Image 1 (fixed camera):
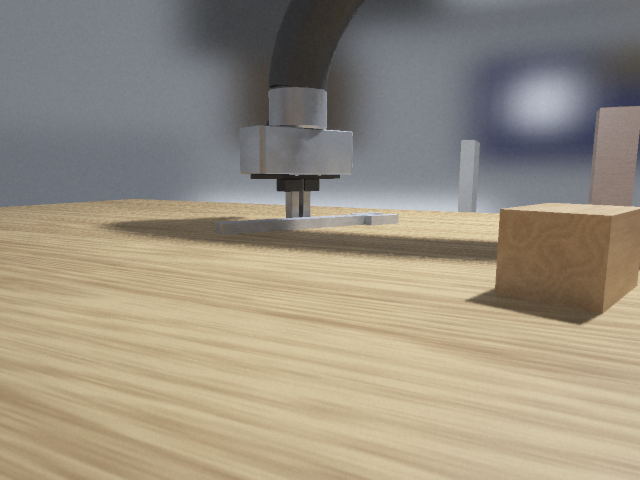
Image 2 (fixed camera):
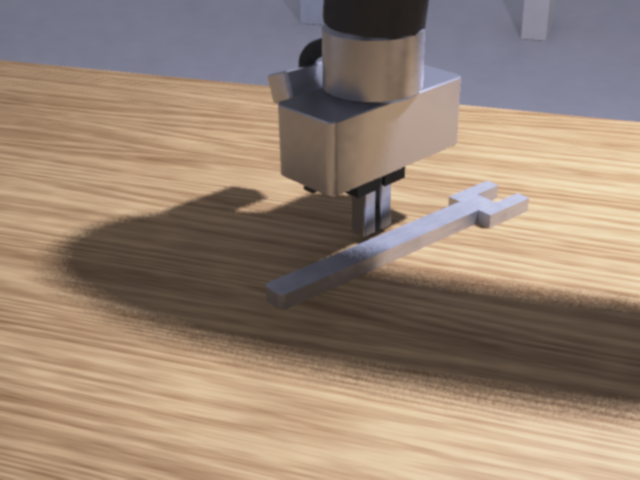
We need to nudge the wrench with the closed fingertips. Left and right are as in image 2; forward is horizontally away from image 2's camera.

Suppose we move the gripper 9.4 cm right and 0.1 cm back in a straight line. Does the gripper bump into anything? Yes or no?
Yes
